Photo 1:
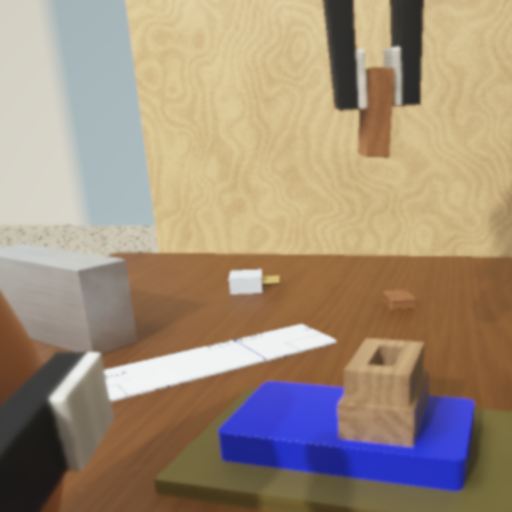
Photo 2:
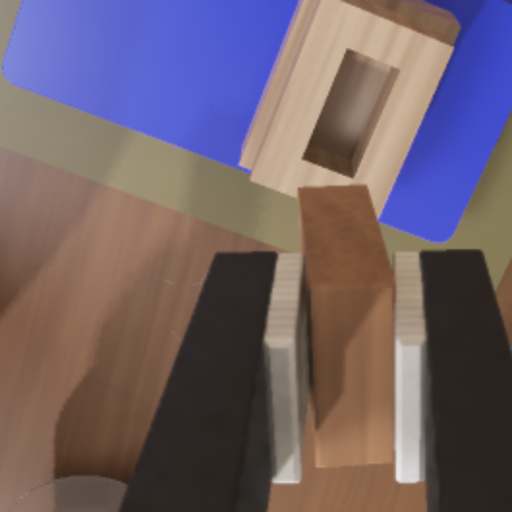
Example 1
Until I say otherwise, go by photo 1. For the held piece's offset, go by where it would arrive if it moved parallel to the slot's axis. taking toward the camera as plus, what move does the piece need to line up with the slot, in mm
+1.2 mm
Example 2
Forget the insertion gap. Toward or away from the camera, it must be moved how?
Toward the camera
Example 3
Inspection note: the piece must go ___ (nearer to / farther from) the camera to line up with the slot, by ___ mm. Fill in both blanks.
Nearer to, 1.2 mm
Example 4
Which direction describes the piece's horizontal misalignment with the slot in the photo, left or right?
Left
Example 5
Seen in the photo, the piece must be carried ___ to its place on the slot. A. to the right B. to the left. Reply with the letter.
A
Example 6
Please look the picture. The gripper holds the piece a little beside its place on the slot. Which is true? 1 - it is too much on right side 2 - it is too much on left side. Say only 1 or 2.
2
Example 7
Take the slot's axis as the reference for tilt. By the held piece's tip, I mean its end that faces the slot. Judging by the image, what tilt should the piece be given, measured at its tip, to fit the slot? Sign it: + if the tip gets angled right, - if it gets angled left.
3.3°
